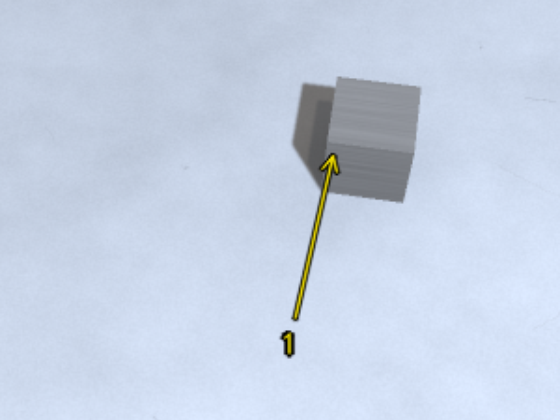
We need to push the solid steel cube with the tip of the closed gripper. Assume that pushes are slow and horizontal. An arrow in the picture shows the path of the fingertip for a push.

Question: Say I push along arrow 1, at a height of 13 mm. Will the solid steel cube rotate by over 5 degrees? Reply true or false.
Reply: true
